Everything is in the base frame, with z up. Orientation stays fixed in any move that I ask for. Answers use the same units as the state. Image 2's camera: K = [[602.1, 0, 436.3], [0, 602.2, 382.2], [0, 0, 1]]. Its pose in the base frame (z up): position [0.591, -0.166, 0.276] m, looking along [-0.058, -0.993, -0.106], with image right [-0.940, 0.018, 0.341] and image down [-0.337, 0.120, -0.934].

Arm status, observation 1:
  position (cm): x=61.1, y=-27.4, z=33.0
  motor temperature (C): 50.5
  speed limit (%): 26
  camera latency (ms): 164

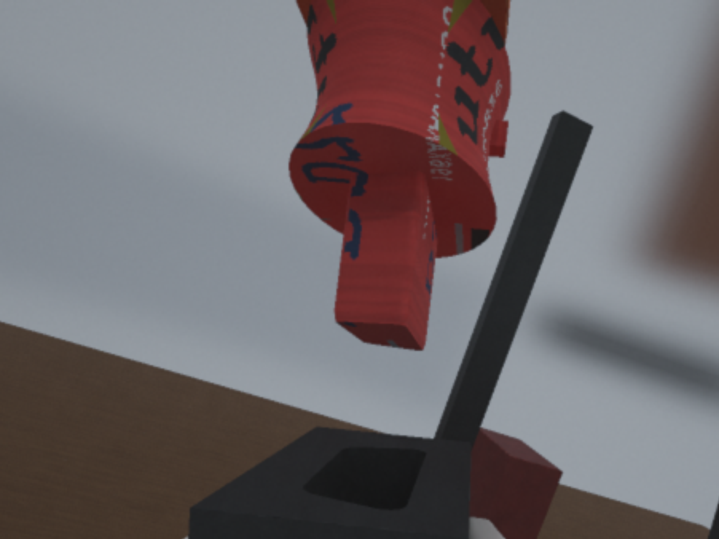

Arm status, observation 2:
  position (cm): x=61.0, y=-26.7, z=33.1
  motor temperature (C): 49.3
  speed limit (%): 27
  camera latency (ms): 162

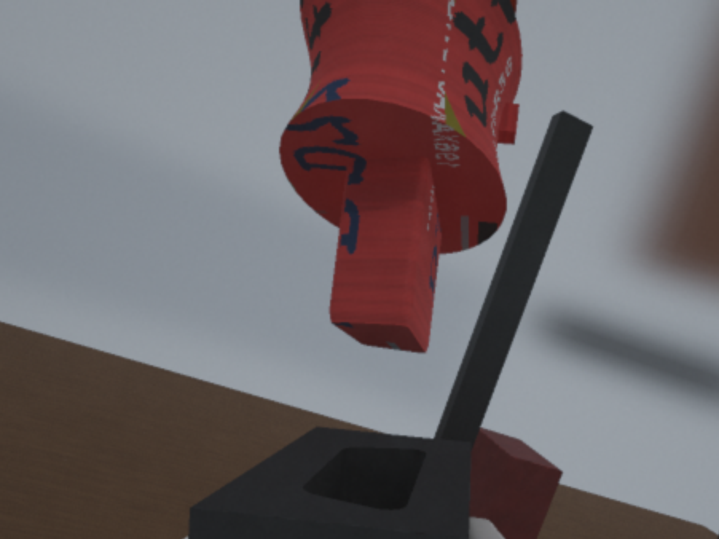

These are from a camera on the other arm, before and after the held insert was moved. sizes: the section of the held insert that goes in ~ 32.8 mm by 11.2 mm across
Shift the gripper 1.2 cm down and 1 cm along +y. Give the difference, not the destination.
x=0.0, y=1.0, z=-1.2
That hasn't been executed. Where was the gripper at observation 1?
x=61.1, y=-27.4, z=33.0
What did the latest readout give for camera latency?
162 ms
